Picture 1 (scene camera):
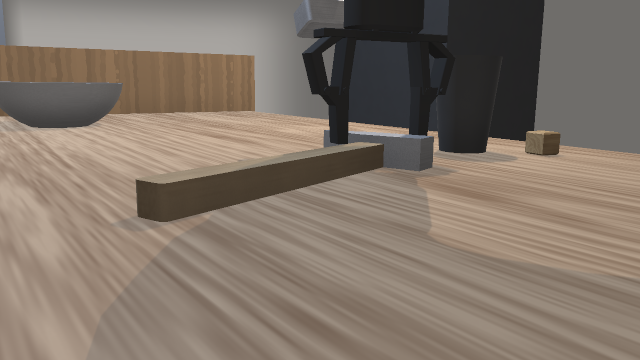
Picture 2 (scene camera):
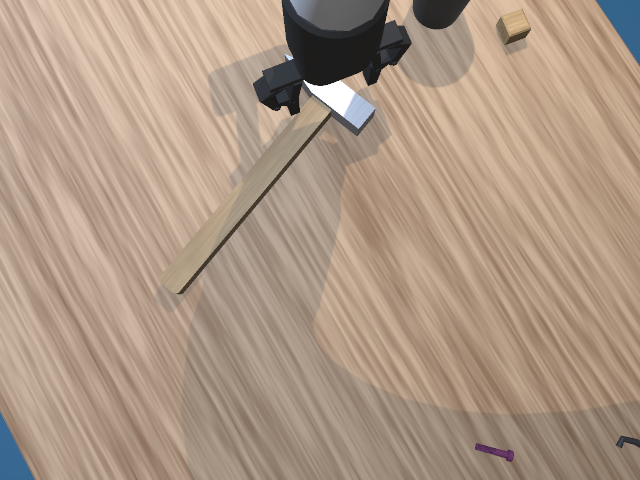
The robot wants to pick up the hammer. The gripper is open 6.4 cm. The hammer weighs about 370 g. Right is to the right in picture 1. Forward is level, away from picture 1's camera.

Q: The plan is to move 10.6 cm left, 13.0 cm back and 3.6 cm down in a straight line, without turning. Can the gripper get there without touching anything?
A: No
